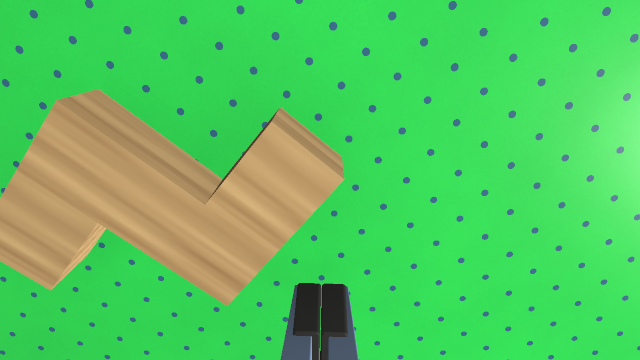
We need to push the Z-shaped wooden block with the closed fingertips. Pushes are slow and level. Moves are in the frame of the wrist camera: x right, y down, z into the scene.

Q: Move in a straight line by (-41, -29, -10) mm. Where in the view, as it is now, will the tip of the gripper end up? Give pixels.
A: (202, 227)

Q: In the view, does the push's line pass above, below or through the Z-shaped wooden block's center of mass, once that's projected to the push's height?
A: Through it

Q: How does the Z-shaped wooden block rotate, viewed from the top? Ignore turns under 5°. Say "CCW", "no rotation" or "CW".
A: no rotation
